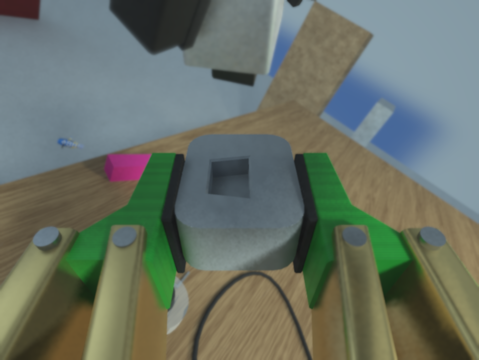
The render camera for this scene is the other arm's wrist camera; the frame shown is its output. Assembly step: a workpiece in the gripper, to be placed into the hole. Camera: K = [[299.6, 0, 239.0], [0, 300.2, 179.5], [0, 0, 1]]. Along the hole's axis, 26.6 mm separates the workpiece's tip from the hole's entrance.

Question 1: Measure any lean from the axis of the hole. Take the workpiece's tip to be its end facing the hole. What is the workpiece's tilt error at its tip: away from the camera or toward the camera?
The tip is off by 7.3° away from the camera.

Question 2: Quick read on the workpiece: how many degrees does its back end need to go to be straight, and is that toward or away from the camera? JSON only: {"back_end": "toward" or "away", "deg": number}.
{"back_end": "away", "deg": 7.3}

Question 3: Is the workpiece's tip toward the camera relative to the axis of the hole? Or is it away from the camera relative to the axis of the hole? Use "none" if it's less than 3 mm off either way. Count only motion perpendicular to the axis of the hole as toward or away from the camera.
none

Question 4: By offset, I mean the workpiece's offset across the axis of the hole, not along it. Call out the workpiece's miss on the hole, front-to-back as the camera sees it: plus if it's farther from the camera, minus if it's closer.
+2.2 mm

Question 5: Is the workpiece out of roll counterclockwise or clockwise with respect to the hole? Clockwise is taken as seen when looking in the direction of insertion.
Clockwise

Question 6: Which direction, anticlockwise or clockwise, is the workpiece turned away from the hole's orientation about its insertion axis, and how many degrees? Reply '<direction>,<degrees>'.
clockwise,10.3
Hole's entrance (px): (229, 175)
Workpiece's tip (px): (238, 67)
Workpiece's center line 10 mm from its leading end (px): (239, 14)
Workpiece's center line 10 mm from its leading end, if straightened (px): (238, 12)
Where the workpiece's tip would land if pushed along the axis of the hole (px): (238, 169)
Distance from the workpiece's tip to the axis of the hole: 3.3 mm
